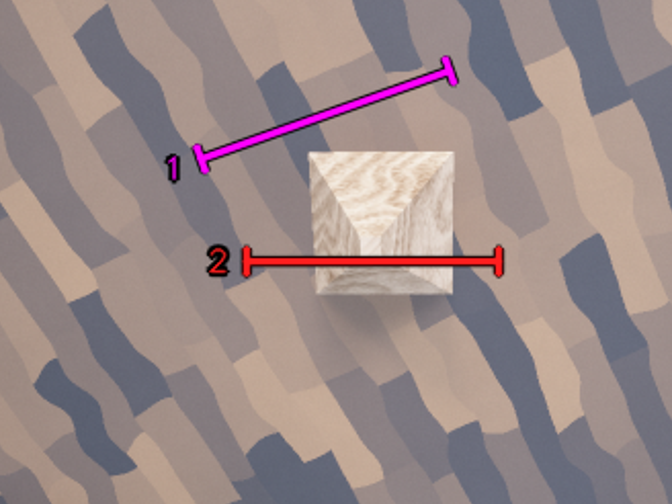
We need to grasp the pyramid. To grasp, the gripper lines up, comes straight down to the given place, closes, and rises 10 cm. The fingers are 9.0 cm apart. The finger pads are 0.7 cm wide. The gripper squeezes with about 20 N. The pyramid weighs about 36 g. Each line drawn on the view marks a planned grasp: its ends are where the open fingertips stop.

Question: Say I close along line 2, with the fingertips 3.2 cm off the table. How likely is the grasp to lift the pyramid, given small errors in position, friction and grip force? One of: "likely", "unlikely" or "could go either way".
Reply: likely
